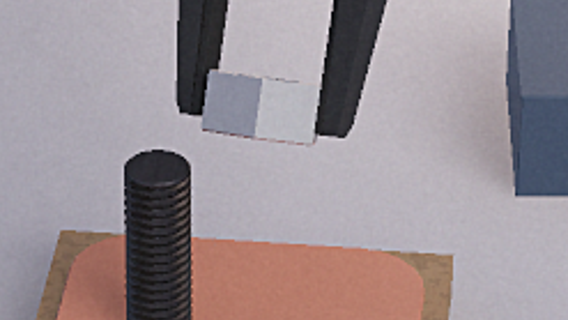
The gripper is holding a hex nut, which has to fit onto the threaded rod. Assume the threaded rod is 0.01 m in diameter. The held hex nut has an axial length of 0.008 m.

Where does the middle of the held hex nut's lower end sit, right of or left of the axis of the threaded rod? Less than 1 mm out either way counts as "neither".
Right
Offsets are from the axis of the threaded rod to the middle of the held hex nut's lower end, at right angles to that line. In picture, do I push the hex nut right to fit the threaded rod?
No
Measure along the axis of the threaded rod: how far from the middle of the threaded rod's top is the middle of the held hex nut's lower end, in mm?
4.6 mm
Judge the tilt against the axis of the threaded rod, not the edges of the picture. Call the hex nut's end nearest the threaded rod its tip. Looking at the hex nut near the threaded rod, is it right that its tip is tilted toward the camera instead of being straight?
Yes
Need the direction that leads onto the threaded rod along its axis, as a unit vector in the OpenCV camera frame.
[0.02, 0.79, 0.62]
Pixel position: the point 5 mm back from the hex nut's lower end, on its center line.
[263, 102]
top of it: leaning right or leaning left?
right
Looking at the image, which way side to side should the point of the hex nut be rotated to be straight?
Right
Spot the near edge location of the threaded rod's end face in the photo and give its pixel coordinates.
[157, 184]
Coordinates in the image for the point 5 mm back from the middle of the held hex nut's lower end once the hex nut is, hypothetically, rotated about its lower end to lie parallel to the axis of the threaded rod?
[258, 107]
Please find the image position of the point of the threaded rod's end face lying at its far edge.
[157, 148]
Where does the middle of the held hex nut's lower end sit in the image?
[258, 137]
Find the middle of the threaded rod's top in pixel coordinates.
[157, 166]
